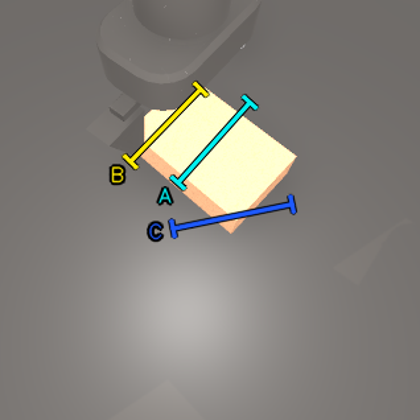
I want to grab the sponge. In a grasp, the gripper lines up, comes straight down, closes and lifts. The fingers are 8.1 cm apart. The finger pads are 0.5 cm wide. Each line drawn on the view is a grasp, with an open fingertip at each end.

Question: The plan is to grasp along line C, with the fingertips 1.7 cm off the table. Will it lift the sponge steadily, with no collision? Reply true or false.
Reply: false
